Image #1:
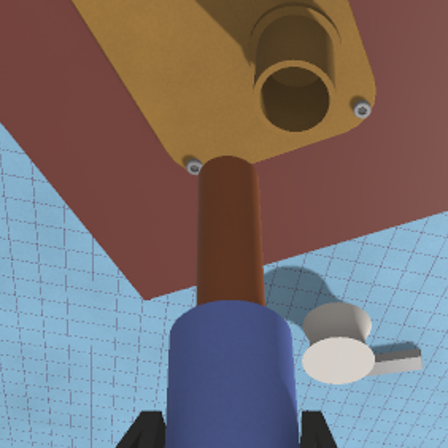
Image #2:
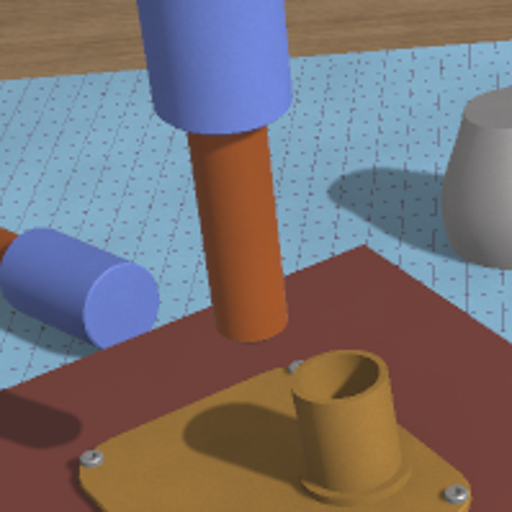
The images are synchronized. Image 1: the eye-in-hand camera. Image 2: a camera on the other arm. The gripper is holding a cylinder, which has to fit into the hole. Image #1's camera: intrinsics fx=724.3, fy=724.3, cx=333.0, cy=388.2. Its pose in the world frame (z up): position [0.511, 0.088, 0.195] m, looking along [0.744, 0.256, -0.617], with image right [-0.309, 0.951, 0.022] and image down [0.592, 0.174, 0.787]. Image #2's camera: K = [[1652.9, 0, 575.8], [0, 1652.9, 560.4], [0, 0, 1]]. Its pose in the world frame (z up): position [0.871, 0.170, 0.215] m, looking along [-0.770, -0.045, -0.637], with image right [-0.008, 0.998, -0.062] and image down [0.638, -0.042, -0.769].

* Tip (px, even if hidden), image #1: x=228, y=174
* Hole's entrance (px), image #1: x=294, y=100
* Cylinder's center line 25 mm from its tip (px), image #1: x=229, y=257
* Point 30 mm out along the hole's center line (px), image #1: x=293, y=179
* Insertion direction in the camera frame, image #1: [-0.02, -0.79, 0.62]
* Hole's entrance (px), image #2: x=338, y=376
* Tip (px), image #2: x=252, y=328
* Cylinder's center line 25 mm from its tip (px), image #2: x=237, y=210
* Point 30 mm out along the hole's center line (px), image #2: x=314, y=239
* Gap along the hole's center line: 0.0184 m
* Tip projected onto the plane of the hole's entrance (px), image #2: x=270, y=411
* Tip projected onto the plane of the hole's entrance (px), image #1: x=233, y=128
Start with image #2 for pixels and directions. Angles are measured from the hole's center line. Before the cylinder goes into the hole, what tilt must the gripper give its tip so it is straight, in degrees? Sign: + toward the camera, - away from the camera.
+4.8°
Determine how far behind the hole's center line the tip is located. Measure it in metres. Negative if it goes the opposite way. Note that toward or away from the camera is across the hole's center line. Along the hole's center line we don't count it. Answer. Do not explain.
-0.0079
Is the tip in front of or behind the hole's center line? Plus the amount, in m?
0.0079 m in front
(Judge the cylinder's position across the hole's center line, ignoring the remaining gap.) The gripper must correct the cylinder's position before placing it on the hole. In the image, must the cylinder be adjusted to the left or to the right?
To the right
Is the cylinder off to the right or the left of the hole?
It's off to the left.
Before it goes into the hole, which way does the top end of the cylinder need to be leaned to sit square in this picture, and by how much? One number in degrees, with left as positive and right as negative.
4.2°
